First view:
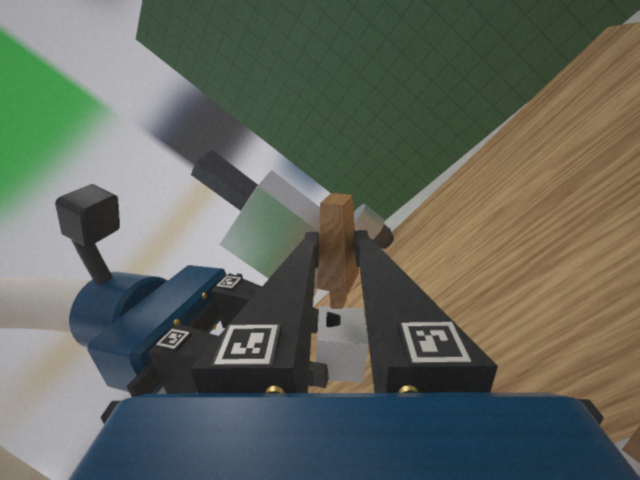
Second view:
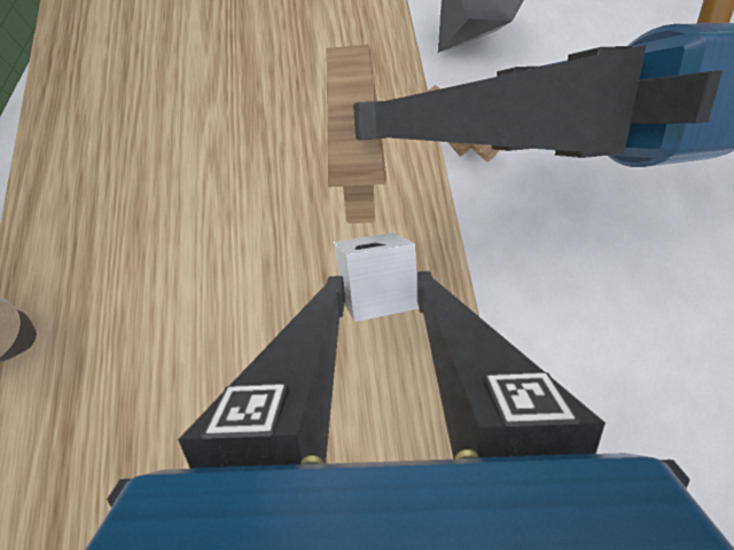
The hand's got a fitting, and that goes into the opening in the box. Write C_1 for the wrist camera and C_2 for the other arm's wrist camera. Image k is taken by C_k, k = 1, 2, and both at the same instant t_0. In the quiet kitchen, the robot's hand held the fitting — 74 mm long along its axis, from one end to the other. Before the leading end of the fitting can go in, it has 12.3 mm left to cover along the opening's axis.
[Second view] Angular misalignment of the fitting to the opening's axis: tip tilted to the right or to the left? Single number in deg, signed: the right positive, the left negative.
-2
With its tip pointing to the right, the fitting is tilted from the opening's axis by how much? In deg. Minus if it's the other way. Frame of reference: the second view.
-2
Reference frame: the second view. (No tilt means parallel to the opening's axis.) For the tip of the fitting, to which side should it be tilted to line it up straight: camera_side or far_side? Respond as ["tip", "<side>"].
["tip", "camera_side"]
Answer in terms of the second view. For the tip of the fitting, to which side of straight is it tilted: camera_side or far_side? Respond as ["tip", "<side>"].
["tip", "far_side"]
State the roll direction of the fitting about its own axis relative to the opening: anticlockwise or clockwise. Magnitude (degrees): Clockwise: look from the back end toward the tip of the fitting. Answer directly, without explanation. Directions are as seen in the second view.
clockwise, 20°
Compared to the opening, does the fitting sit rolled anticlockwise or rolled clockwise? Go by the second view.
clockwise
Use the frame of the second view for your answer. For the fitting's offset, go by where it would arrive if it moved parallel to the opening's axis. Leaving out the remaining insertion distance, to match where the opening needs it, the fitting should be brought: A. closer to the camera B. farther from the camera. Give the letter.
A
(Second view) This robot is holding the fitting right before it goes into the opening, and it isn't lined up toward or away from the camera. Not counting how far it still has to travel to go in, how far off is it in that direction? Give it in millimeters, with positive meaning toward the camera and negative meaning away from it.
-2.7 mm
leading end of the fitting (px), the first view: (339, 303)
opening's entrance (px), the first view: (333, 319)
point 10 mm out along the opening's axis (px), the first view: (334, 307)
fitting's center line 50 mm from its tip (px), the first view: (337, 237)
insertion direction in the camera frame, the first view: [-0.04, 0.89, 0.45]
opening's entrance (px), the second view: (368, 245)
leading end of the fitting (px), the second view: (361, 221)
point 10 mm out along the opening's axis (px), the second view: (366, 226)
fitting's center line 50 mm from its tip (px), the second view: (353, 112)
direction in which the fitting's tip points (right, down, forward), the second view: [0.06, 0.92, 0.39]
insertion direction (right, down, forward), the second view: [0.10, 0.95, 0.31]
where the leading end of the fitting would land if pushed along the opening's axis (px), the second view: (364, 245)
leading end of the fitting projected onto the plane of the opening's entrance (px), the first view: (338, 318)
